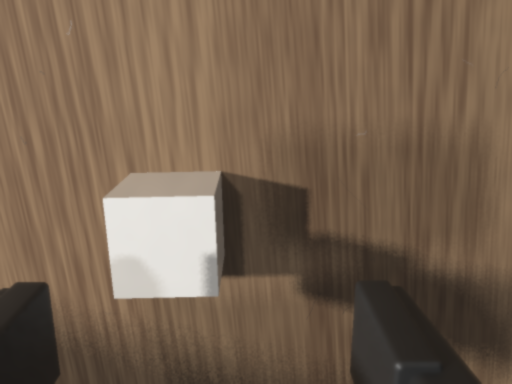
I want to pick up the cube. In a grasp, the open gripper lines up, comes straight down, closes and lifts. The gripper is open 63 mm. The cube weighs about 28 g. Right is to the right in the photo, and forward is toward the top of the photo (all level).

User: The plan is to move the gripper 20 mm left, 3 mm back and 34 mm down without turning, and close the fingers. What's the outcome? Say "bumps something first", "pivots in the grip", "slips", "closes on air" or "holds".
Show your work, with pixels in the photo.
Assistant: Open fingertips: [35, 272] and [256, 271]
Their height above the table: 37 mm
Way in: clear.
Between the pads: nothing. They close 5 mm short of it.
Answer: closes on air

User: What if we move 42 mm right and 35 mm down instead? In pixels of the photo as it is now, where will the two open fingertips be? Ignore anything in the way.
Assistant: [254, 260] and [472, 260]

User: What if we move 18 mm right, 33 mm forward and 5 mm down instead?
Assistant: [138, 171] and [445, 170]

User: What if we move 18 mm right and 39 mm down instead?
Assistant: [170, 255] and [383, 254]

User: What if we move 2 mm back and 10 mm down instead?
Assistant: [74, 314] and [342, 313]

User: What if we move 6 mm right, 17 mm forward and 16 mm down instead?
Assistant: [101, 227] and [369, 226]
